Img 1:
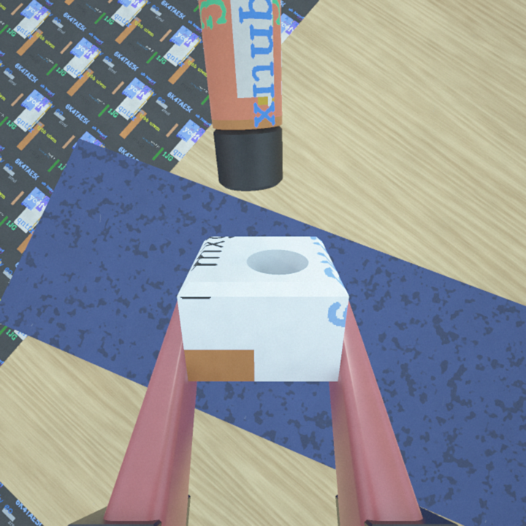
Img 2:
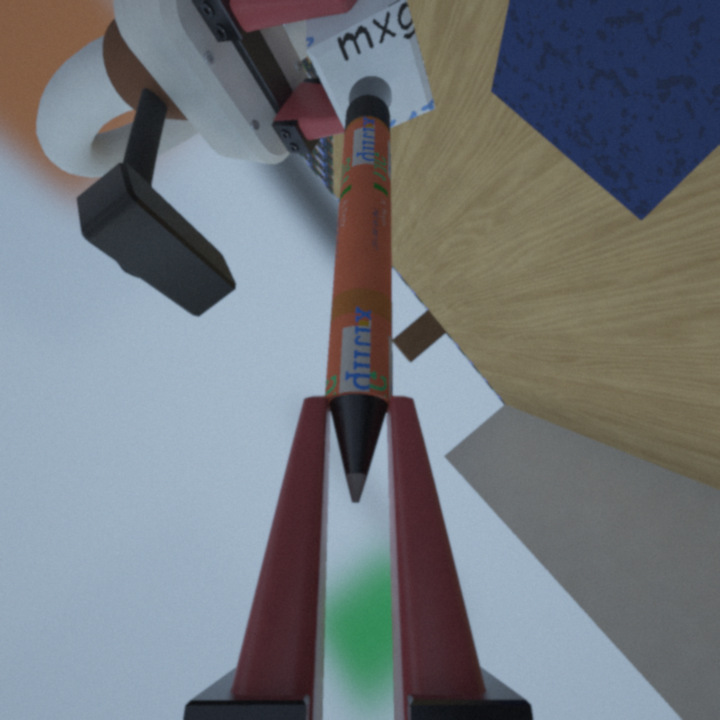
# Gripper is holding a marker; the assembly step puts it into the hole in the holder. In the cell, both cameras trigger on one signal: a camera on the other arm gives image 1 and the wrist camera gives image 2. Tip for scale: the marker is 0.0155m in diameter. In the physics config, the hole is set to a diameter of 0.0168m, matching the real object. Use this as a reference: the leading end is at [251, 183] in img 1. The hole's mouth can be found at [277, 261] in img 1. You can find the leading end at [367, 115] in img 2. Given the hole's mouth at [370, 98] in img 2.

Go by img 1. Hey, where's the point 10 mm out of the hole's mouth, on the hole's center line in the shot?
[278, 225]
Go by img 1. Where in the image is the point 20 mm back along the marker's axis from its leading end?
[245, 88]
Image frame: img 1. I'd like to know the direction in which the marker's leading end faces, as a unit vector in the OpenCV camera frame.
[0.04, 0.87, 0.49]
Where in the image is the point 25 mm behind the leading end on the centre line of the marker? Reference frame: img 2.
[366, 163]
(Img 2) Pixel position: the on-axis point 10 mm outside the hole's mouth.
[372, 114]
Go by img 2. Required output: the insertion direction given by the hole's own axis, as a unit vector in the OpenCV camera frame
[-0.07, -0.88, 0.48]
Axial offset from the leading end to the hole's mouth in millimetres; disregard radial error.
21 mm
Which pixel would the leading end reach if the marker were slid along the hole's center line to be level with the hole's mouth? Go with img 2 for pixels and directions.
[363, 82]
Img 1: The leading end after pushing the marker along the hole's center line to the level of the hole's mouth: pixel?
[252, 261]
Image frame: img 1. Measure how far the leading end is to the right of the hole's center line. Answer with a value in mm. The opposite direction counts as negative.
-7
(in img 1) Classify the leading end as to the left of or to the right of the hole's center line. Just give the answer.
left
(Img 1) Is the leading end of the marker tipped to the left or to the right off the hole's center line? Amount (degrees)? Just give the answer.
right, 2.5°
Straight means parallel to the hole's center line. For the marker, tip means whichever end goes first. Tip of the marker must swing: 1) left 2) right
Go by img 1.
1
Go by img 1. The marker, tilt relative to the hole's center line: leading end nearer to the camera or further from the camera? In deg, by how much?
further, 4.9°
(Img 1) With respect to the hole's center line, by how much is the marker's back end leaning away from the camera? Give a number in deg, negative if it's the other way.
-4.9
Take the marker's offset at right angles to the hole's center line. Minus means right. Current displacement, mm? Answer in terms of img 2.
2 mm
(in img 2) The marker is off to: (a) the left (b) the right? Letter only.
a
